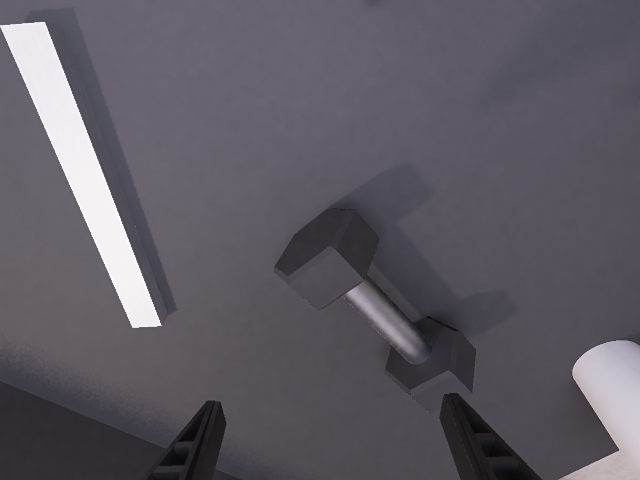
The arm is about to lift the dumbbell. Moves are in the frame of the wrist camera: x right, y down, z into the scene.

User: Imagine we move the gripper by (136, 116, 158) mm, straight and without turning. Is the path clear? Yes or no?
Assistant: Yes

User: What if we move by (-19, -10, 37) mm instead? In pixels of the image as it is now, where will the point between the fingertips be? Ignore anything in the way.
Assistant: (285, 343)

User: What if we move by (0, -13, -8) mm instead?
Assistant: (332, 382)

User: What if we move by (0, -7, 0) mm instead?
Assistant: (331, 388)

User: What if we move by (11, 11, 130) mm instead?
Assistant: (340, 331)

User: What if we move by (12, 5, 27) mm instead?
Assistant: (357, 387)
